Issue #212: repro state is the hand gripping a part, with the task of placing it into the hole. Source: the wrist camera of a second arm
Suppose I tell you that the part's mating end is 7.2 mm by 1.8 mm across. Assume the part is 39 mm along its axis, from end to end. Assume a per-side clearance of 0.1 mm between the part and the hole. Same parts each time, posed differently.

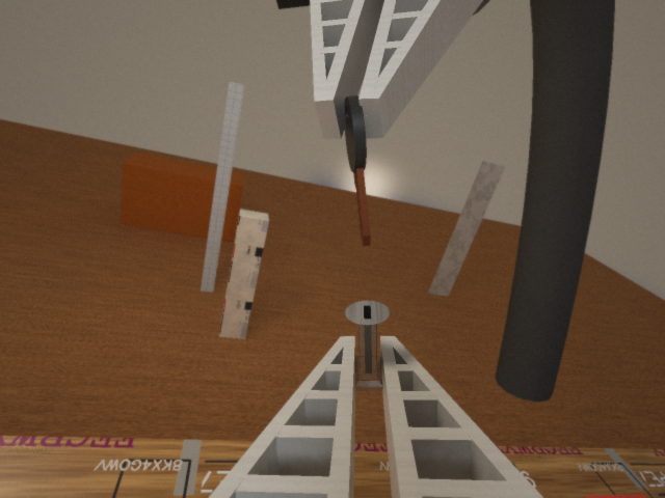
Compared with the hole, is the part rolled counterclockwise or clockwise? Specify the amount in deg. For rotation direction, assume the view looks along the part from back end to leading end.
Counterclockwise, 8.5°

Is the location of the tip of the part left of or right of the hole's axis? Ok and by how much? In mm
0.0 mm
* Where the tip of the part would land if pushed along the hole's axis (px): (367, 314)
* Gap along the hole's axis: 22.1 mm

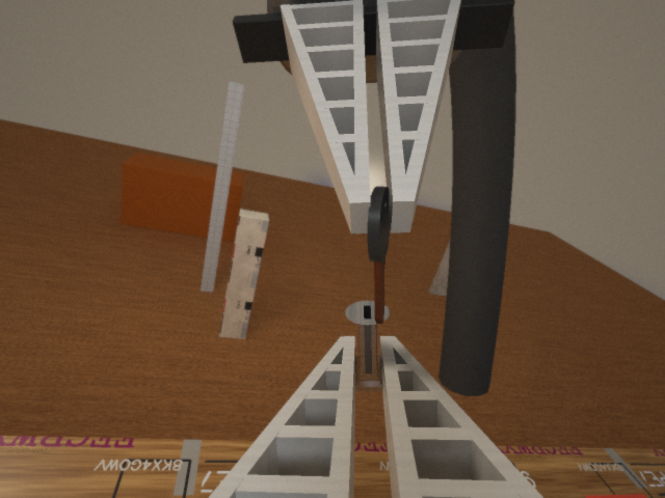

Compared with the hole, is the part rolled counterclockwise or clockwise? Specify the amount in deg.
Clockwise, 12.1°

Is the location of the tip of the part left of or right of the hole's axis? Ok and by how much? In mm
Right, 3.7 mm
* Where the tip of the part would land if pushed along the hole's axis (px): (380, 322)
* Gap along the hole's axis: 0.2 mm

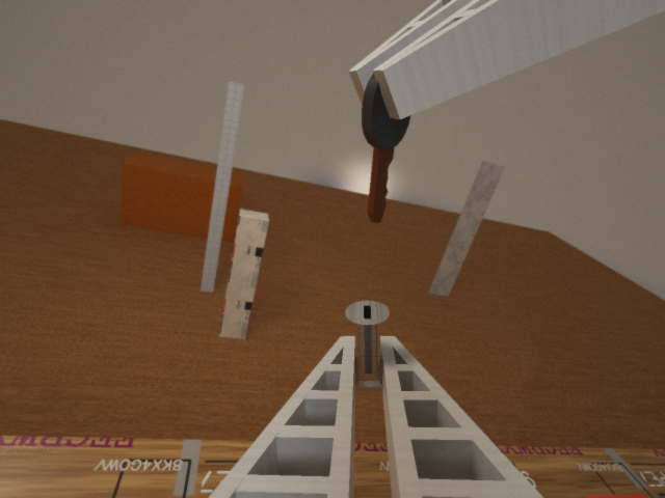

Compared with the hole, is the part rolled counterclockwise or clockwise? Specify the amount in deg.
Clockwise, 35.4°

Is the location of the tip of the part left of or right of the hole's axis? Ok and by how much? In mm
Right, 2.8 mm
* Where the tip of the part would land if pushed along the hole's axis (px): (376, 307)
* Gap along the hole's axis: 27.4 mm

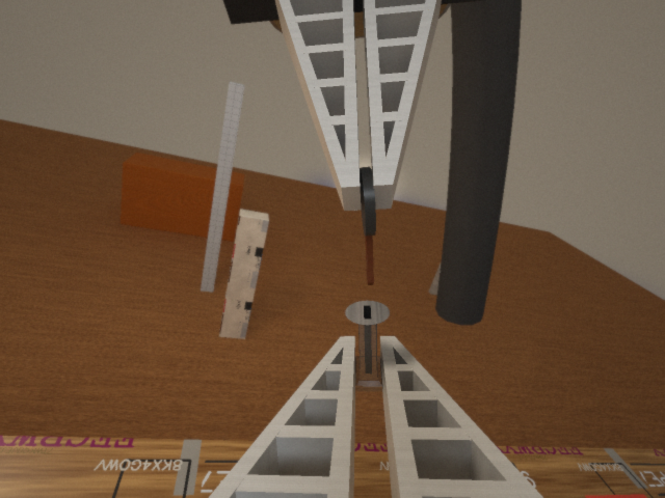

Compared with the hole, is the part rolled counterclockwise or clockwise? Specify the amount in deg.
Counterclockwise, 3.9°

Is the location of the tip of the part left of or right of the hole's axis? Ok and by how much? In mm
Right, 1.0 mm
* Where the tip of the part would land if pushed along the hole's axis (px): (370, 291)
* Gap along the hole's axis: 3.0 mm

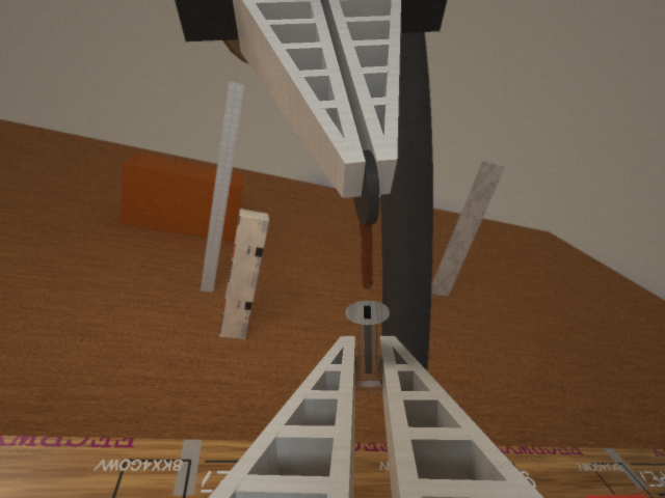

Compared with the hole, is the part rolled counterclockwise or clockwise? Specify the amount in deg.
Counterclockwise, 12.2°

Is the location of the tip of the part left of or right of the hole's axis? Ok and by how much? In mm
0.0 mm
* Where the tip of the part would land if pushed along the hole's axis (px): (367, 312)
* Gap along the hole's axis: 8.5 mm

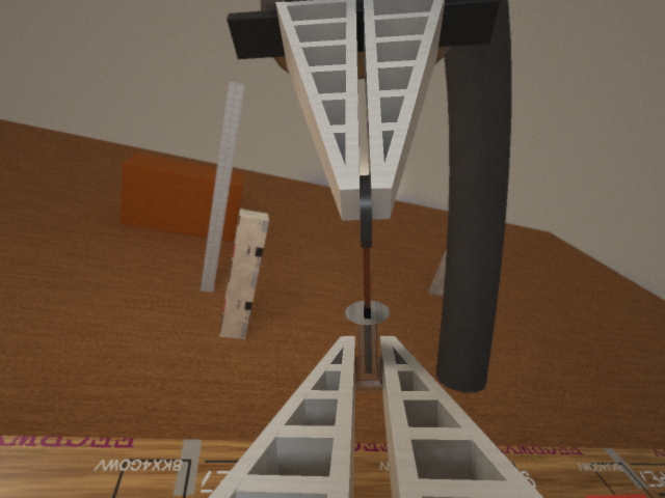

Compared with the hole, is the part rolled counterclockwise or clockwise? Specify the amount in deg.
0.0°

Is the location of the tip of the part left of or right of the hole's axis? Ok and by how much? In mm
0.0 mm
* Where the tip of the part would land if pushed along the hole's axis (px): (367, 312)
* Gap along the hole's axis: 2.0 mm
